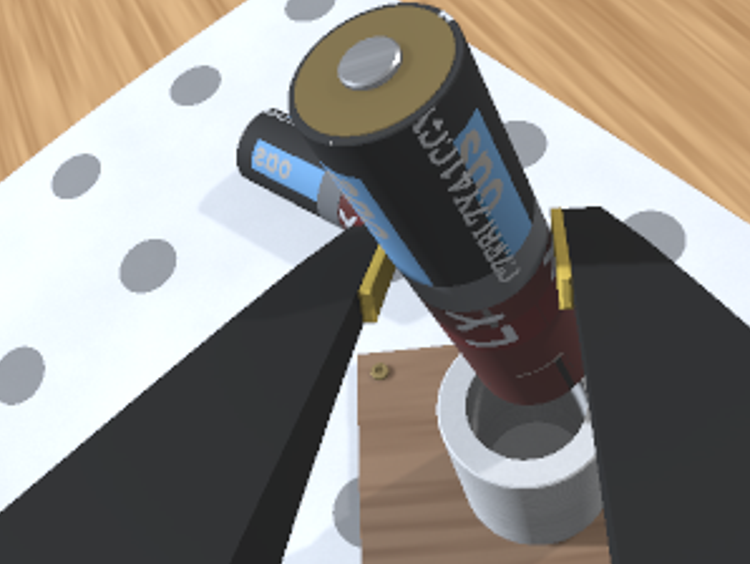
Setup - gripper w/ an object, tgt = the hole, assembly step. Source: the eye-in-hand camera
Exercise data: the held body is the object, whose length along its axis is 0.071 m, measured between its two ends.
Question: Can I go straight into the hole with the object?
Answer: Not yet. Swing the object's tail end 11° right, pivoting on its bottom. Move the object 2.8 mm left and 5.6 mm towards the camera. Then slide it straight in.
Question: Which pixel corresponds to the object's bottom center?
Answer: (535, 348)
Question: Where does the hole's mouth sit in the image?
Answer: (526, 403)
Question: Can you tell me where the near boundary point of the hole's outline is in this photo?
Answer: (533, 459)
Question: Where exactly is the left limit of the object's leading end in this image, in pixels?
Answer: (476, 362)
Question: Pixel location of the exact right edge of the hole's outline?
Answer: (586, 394)
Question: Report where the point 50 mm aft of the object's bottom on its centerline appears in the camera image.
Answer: (433, 175)
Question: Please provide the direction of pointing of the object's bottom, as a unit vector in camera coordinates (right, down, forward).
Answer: [0.26, 0.57, 0.78]
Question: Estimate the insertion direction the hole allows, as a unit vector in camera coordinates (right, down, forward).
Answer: [0.06, 0.60, 0.80]
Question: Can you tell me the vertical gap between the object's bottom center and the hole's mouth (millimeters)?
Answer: 9.5 mm
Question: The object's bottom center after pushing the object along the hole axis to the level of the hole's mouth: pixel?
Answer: (538, 372)
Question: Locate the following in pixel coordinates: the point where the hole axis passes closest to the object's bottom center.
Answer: (522, 380)
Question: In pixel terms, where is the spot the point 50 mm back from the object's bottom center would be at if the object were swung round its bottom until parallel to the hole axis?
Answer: (512, 163)
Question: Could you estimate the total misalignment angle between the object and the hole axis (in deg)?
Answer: 11°
